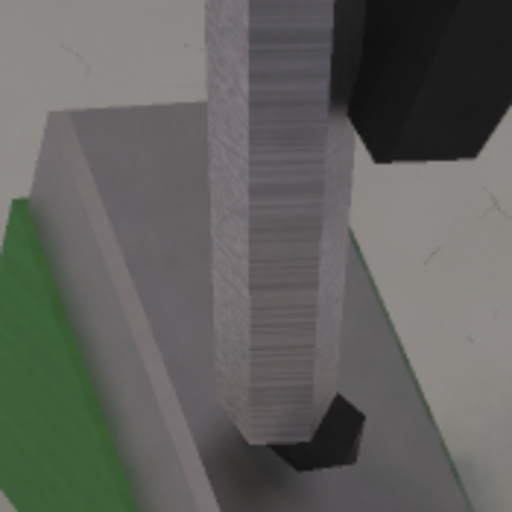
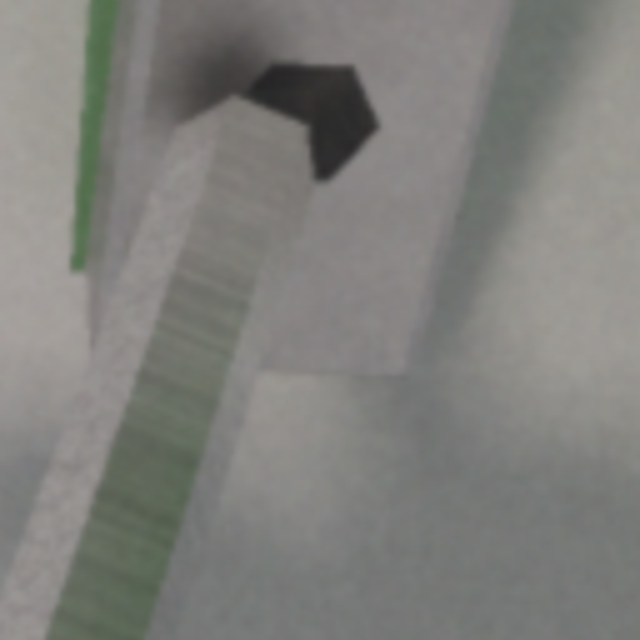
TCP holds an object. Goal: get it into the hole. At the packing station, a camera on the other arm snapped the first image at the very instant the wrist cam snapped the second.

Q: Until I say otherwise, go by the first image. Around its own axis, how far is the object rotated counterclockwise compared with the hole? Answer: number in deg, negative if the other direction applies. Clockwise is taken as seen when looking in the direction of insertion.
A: -14
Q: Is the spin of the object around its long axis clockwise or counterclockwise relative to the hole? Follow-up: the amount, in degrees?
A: Clockwise, 14°
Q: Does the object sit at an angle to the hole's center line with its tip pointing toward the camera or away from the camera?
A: Away
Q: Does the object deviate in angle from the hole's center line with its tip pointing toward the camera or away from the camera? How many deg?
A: Away, 15°
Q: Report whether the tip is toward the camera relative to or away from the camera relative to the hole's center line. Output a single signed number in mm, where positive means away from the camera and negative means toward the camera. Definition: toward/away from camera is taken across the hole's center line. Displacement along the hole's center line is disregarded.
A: -2.1
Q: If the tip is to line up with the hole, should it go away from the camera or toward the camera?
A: Away
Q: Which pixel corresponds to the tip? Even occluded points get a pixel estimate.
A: x=276, y=399
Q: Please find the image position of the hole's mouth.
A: x=309, y=424
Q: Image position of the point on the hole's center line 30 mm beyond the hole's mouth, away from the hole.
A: x=407, y=187
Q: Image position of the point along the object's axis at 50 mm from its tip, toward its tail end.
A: x=284, y=47
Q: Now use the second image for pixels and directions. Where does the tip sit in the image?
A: x=246, y=152
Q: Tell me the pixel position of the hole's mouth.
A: x=300, y=124
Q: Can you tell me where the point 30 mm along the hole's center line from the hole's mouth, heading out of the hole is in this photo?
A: x=355, y=417
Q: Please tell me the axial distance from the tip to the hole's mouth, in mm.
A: 4.0 mm
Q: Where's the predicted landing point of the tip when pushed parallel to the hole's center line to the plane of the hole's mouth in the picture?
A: x=241, y=119
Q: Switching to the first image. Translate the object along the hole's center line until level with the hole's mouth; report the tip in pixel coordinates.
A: x=265, y=427
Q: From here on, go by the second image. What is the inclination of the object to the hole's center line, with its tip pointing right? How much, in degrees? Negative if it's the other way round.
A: +17
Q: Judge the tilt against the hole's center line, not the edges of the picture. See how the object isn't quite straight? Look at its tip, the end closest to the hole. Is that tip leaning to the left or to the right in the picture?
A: Right
